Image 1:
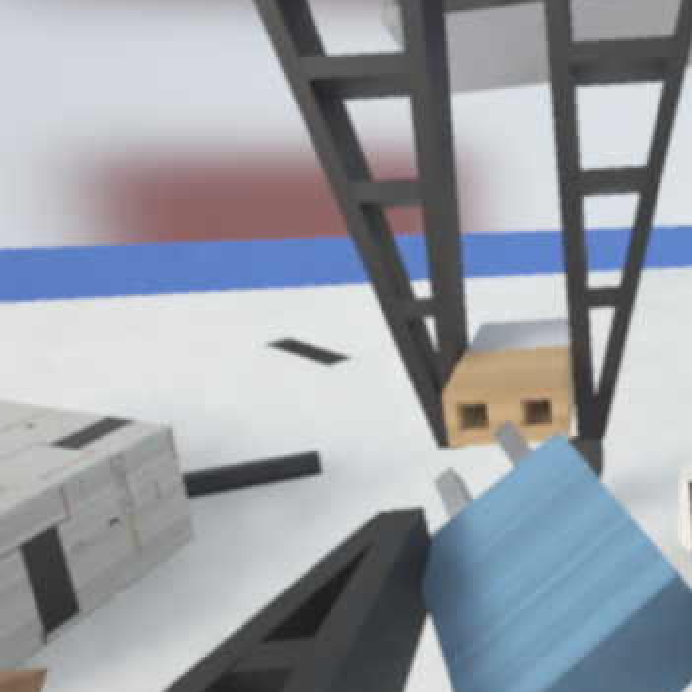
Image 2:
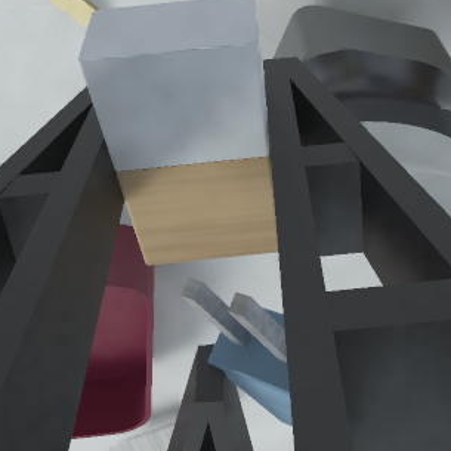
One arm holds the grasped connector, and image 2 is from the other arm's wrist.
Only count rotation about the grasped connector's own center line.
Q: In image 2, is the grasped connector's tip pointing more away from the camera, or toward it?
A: Toward
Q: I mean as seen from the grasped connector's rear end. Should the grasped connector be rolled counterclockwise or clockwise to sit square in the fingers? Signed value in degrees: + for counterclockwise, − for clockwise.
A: -27.7
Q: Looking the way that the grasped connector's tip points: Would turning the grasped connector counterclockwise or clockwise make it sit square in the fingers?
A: Clockwise
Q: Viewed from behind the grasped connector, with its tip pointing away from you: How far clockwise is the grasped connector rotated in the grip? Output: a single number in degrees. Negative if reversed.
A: -27.7
